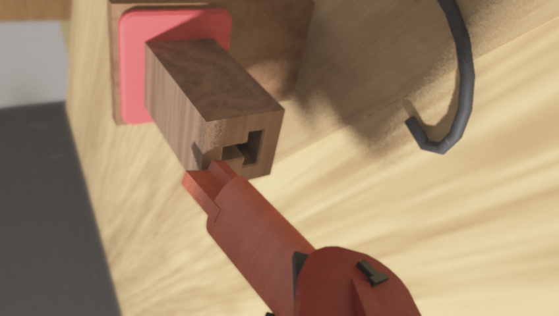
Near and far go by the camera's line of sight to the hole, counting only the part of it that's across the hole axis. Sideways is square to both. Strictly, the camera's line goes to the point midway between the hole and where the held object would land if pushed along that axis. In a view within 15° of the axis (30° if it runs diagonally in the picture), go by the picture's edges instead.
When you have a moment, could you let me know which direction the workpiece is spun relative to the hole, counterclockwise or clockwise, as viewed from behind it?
Clockwise
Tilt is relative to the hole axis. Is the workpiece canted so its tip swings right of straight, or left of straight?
Left
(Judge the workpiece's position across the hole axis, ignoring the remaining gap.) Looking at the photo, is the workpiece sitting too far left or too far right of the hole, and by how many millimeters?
Too far left, 11.9 mm
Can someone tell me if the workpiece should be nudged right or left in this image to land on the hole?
It should be nudged right.
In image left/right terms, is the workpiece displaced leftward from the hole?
Yes
